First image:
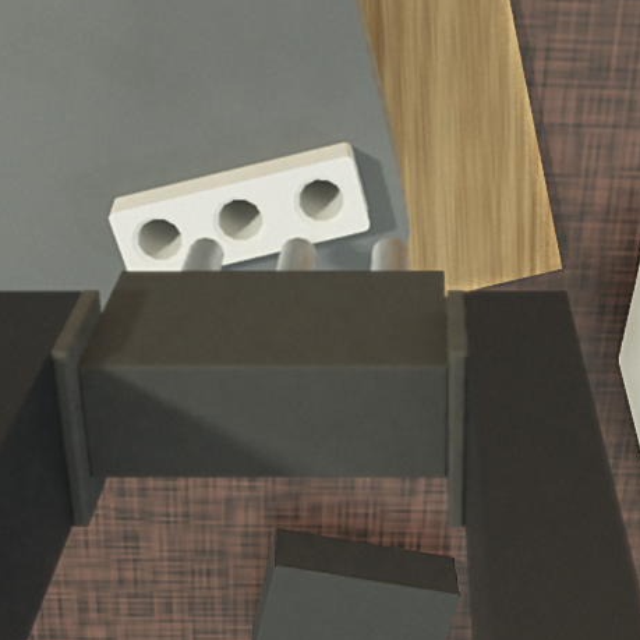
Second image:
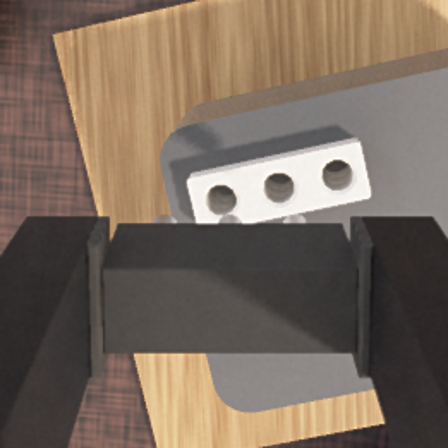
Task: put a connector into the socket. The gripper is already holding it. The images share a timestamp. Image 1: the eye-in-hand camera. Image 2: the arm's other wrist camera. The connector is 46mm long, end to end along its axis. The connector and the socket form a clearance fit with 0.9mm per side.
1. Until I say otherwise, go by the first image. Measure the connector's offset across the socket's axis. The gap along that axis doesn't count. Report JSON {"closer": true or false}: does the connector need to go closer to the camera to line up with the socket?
{"closer": false}

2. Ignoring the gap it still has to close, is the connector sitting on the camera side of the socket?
Yes

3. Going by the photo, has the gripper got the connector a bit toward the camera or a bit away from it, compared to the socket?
A bit toward the camera, 4.2 mm.

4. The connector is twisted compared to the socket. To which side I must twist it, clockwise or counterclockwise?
Counterclockwise

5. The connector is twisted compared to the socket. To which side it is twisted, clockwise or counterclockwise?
Clockwise

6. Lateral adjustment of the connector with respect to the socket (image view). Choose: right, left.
Left

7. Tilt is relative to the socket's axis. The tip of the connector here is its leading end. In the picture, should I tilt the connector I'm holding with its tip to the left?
Yes

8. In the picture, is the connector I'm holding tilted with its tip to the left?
No

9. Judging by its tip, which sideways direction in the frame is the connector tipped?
Right
